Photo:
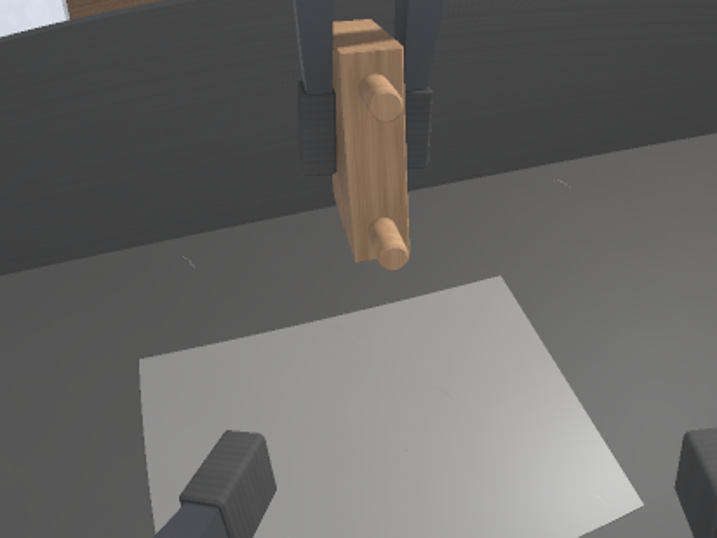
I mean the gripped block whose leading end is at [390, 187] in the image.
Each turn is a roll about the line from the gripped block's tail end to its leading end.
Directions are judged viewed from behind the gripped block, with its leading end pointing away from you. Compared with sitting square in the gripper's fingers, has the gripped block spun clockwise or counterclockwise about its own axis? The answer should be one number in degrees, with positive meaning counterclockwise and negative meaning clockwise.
-4
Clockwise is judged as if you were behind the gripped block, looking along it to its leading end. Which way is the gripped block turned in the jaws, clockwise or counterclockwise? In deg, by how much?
4° clockwise
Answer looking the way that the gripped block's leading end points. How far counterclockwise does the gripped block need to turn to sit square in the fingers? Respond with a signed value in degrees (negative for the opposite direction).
4
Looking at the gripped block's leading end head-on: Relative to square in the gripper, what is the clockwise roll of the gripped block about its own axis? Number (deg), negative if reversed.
-4
